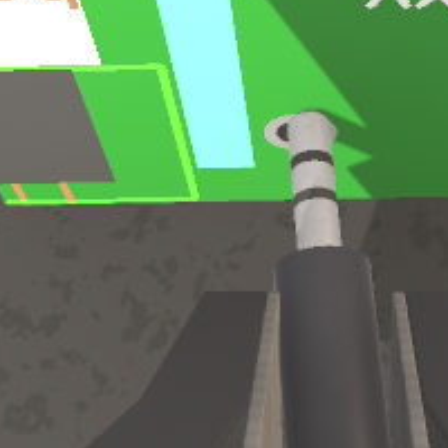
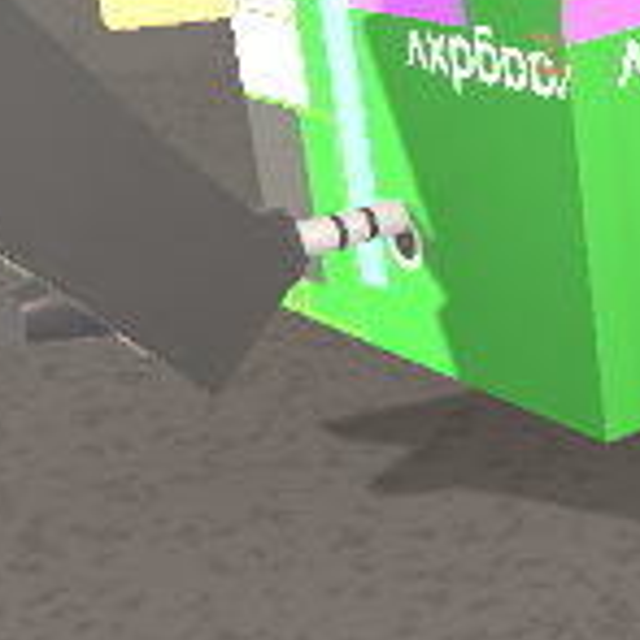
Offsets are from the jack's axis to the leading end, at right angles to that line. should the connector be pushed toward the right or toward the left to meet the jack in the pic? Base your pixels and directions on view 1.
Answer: toward the left
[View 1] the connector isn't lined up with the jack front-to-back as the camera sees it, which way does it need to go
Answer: back, away from the camera
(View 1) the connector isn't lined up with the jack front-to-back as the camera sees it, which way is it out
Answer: forward, toward the camera
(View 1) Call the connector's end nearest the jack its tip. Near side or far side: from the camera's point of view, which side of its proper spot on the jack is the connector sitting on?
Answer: Near side
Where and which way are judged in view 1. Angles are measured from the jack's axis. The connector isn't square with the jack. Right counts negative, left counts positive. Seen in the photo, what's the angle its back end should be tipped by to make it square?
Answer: 4°
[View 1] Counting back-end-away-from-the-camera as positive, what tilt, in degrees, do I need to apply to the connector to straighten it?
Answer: 4 degrees
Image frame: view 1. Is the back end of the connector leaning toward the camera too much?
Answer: Yes
